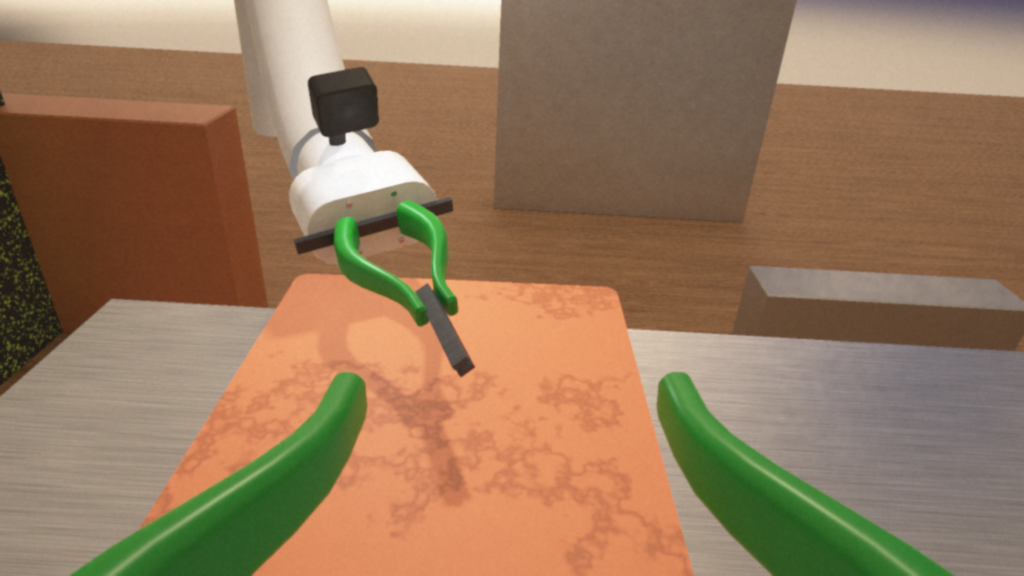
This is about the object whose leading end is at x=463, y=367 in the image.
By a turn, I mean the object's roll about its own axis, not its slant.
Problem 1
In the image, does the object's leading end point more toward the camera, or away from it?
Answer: Toward
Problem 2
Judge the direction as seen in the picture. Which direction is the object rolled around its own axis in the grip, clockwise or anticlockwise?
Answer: Anticlockwise
